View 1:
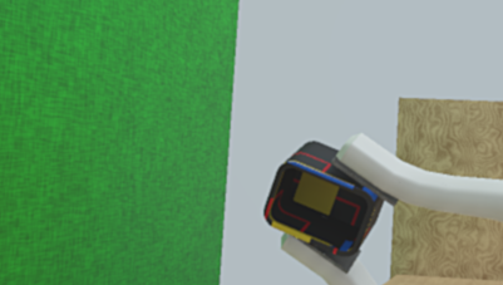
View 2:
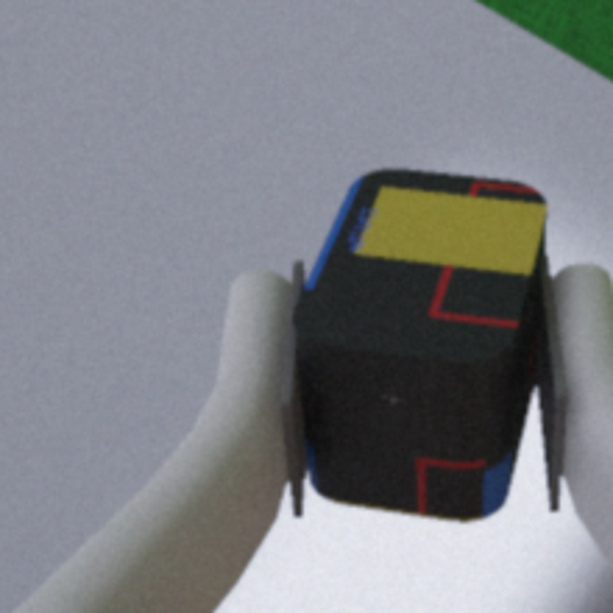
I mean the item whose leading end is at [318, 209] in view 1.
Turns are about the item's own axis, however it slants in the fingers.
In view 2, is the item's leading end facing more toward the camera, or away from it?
away
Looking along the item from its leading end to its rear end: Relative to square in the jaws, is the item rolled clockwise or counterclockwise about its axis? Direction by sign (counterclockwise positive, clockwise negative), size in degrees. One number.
13.2
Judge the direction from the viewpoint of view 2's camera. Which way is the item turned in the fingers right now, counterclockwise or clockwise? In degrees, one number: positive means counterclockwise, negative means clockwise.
-13.2
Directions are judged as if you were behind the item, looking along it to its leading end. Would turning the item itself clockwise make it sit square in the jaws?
no
